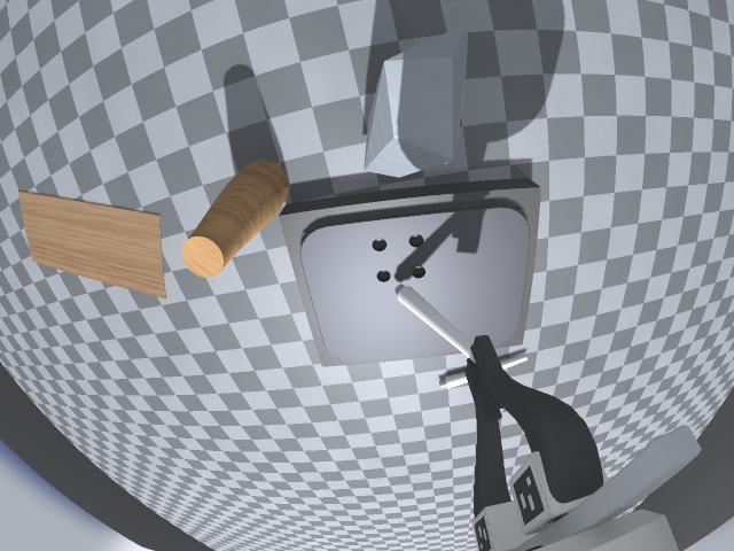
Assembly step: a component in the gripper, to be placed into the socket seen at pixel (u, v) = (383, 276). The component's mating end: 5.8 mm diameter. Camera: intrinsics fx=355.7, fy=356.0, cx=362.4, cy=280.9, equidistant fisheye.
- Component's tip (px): x=399, y=289
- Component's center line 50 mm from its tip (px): x=466, y=346
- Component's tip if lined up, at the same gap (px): x=384, y=282
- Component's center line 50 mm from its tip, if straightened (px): x=407, y=361
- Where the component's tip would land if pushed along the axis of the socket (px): x=398, y=283
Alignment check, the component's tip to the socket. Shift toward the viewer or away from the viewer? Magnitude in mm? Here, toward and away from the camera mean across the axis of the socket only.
Toward, 4.9 mm
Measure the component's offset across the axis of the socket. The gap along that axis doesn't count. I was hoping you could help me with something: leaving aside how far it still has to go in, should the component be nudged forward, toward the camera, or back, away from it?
forward
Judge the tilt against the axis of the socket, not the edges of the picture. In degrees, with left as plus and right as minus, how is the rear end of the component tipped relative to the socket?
-29°
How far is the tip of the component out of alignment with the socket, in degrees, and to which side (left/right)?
29 degrees, left
